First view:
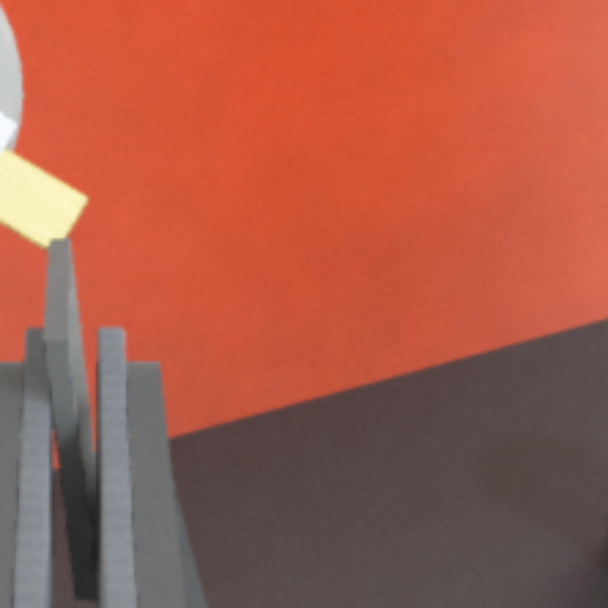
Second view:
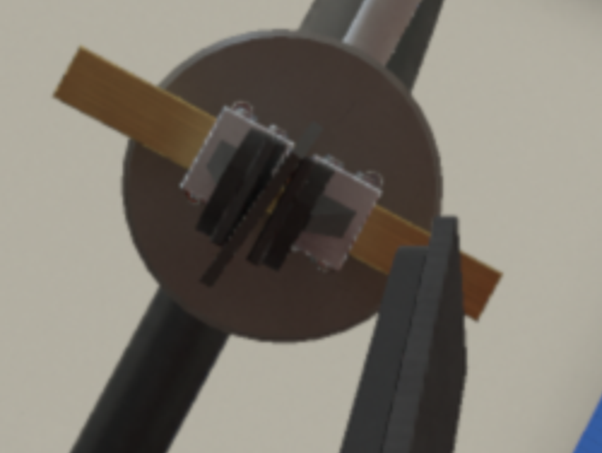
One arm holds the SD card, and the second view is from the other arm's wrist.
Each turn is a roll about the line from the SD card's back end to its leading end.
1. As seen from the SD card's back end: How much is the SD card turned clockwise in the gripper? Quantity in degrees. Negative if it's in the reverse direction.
-6

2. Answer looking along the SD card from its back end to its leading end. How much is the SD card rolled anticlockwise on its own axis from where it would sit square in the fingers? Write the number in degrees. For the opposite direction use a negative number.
6
